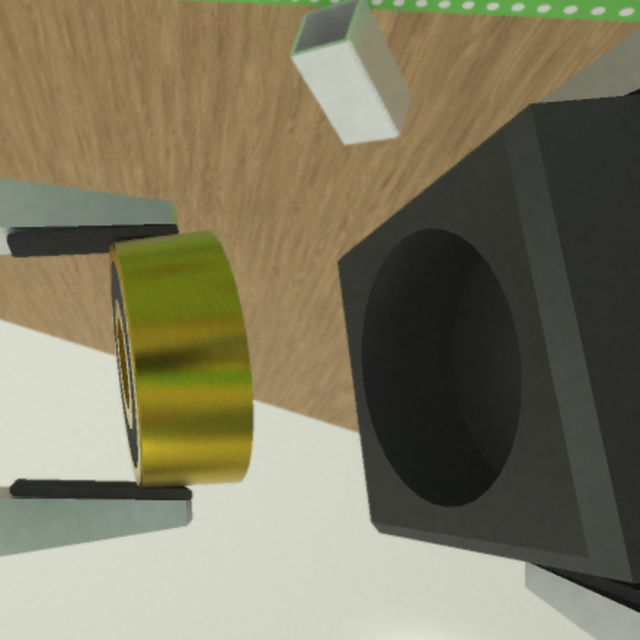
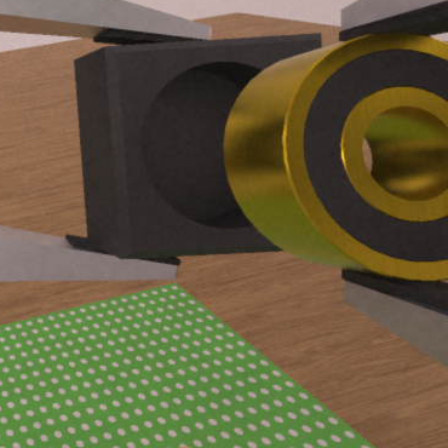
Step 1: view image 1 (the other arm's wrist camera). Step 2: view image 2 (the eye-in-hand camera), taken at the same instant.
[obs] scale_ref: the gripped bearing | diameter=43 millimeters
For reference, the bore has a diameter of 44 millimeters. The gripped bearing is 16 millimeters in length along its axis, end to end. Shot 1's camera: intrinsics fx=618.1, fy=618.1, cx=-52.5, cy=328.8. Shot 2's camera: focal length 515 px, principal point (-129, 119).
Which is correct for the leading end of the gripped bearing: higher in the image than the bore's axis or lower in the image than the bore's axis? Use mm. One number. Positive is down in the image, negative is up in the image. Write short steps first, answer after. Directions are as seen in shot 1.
Leading end at (216, 355), bore at (424, 365)
Gap along the axis ≈ 31.3 mm
Pushed straight in, it lands at (420, 351)
Its miss has a component of 14.3 px up in the image
Scale that way ≈ 6.18 px/mm
Offset = 14.3 / 6.18 = 2.3 mm
Answer: -2.3
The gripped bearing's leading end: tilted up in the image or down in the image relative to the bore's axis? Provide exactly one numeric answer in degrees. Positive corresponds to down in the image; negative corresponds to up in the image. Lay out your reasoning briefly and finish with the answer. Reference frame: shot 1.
Leading end at (216, 355)
10 mm back along its center line: (156, 360)
If it were straight, that would be at (155, 356)
The difference has a component of 4.4 px down in the image
At about 5.69 px/mm, that's 4.4 / 5.69 = 0.8 mm
Its rear end leans asin(0.8 / 10) = 5° that way, so its leading end points up in the image
Answer: -5
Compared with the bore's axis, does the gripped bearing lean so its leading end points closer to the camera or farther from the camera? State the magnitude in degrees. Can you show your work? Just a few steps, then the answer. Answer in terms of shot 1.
If it were straight, the gripped bearing would be seen about 78° from end-on
It's seen about 79° from end-on
Its rear end leans 79 - 78 = 1° farther from the camera, so its leading end points closer to the camera
Answer: 1° closer
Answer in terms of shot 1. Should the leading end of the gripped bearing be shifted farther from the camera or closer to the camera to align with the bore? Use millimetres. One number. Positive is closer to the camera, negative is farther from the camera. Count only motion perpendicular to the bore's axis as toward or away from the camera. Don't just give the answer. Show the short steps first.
Shot 1: leading end at (216, 355), bore at (424, 365)
Shot 2: leading end at (331, 157), bore at (226, 144)
Let g be the gap along the axis, d the offset away from shot 1's camera, and s the offset downward in shot 1
s ≈ -2.3 mm
In shot 1 it looks 28.4 mm out along the axis: 0.9 g + 0.44 d = 28.4
In shot 2 it looks 17.3 mm out along the axis: 0.54 g + 0.84 d + 0.09 s = 17.3
Solving: g = 31.2 mm, d = 0.8 mm
Answer: +0.8
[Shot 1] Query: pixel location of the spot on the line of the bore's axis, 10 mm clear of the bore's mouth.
(355, 366)
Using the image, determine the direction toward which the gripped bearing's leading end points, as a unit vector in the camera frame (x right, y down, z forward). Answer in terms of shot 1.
[0.97, -0.10, -0.21]
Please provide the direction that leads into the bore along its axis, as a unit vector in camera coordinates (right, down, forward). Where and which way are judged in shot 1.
[0.98, -0.03, -0.19]
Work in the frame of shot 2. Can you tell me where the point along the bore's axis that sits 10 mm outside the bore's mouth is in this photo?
(253, 144)
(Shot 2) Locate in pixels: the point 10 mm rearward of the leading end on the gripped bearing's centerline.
(379, 154)
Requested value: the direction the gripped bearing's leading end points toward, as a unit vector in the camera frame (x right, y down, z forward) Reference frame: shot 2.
[0.01, 0.12, 0.99]
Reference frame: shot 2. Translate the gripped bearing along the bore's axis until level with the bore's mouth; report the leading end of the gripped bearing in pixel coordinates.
(228, 153)
